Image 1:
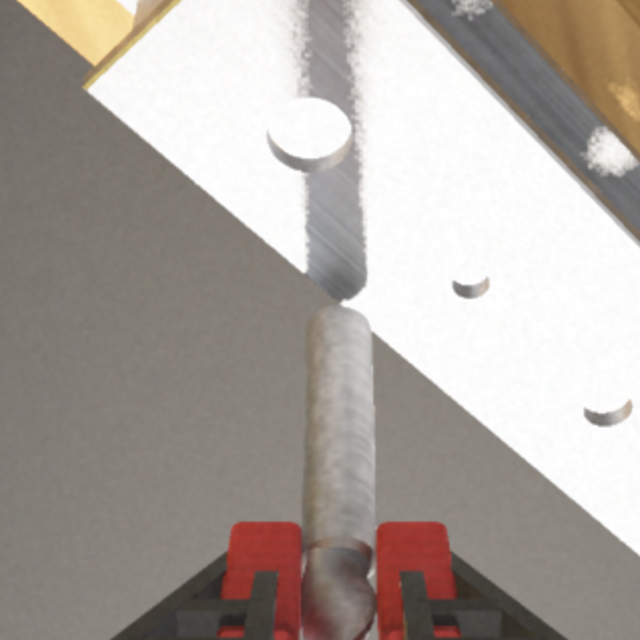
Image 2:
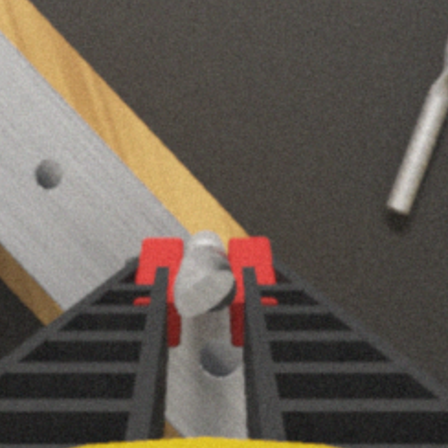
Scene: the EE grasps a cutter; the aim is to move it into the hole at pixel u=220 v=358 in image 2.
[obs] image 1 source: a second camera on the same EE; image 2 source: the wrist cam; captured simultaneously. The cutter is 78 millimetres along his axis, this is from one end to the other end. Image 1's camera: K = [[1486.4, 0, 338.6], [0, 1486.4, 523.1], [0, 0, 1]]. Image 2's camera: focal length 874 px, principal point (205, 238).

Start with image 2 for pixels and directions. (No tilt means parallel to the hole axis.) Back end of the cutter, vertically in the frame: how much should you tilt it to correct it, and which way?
2°, up
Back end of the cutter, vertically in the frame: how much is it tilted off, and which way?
2°, down
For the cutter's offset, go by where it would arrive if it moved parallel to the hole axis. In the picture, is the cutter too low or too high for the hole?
It's too high in the picture.
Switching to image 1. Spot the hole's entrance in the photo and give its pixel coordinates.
(308, 136)
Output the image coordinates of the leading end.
(339, 327)
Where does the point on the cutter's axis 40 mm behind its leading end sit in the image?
(339, 609)
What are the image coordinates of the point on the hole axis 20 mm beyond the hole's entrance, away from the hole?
(304, 264)
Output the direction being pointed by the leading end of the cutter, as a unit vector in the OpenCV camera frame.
[0.00, -0.71, 0.70]
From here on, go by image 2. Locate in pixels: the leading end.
(205, 248)
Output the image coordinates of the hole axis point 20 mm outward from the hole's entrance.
(222, 375)
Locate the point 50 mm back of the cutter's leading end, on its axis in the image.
(205, 270)
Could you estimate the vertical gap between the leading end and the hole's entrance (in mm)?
2.8 mm
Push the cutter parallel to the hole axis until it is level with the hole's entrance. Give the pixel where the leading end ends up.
(205, 248)
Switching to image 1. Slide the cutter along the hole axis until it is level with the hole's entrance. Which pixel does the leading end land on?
(339, 311)
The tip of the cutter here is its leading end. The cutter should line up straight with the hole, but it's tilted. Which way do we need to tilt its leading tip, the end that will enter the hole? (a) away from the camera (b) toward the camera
b
